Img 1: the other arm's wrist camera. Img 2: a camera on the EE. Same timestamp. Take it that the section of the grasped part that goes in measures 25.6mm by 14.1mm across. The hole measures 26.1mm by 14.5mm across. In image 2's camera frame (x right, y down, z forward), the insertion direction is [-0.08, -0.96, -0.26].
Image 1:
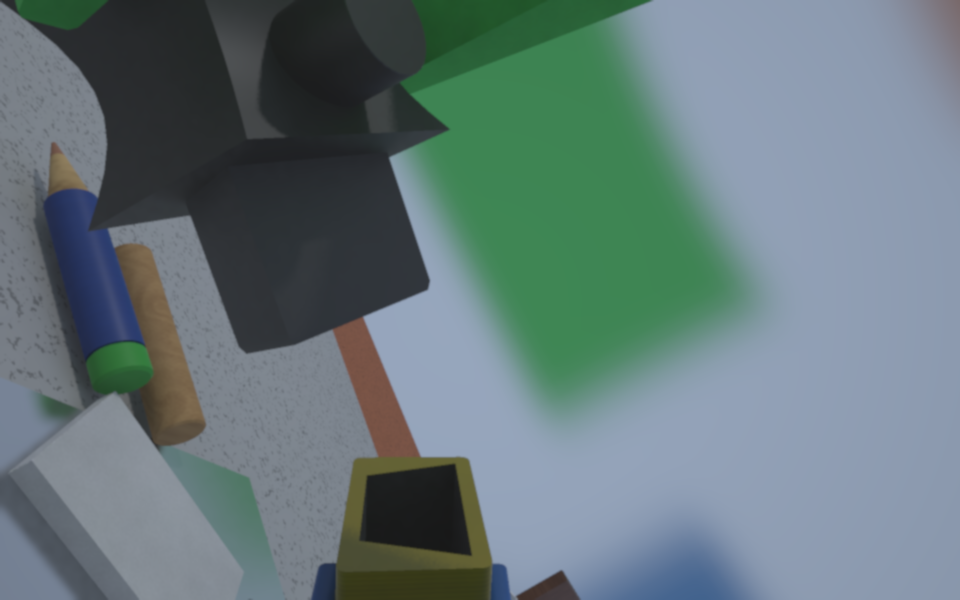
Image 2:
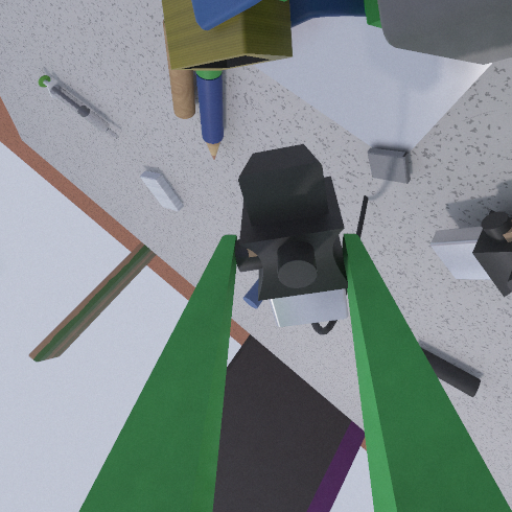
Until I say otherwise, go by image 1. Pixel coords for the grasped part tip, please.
[332, 324]
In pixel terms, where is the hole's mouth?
[413, 504]
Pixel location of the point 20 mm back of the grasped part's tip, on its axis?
[278, 171]
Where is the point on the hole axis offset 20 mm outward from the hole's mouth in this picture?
[417, 373]
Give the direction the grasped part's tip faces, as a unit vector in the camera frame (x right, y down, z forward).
[0.31, 0.95, 0.10]
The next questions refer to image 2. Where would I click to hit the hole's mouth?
[230, 63]
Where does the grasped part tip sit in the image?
[278, 158]
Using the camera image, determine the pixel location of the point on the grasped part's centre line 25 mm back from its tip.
[291, 220]
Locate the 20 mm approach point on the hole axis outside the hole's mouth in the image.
[237, 135]
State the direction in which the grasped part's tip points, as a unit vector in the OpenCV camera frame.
[-0.20, -0.80, -0.57]
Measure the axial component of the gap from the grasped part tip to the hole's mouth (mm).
28.3
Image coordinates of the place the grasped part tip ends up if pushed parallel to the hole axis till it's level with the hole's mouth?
[271, 61]
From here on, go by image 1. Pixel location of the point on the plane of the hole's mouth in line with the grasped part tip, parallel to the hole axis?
[331, 527]
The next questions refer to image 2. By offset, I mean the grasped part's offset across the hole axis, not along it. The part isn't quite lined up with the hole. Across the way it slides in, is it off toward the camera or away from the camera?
away
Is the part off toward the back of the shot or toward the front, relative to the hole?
Toward the back
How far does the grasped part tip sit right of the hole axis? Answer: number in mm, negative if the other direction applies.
11.7
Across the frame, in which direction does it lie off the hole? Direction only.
right
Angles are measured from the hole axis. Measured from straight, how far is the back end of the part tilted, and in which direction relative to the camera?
20°, away from the camera
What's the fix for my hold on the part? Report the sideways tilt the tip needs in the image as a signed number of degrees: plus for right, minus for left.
8°
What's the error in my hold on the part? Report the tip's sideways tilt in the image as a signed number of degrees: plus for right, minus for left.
-8°
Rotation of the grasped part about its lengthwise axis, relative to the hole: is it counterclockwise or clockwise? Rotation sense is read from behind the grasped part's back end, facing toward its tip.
Clockwise
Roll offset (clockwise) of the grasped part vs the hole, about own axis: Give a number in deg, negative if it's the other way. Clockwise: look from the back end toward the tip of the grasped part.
38
